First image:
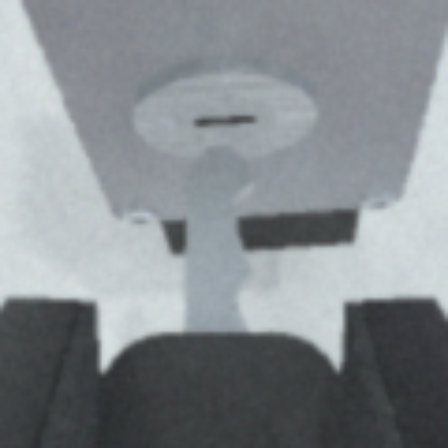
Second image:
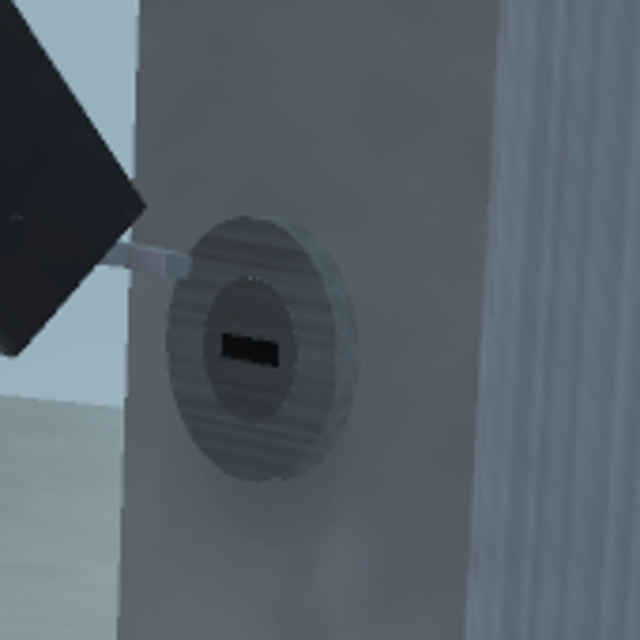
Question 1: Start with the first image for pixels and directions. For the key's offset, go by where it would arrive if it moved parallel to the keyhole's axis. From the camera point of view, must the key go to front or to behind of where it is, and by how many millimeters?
To behind, 9 mm

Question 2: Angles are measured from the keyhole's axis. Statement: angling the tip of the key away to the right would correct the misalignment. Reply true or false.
false

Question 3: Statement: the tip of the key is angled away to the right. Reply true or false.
true

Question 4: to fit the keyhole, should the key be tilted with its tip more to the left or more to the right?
left

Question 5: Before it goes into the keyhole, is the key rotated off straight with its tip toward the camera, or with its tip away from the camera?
It's rotated with its tip away from the camera.
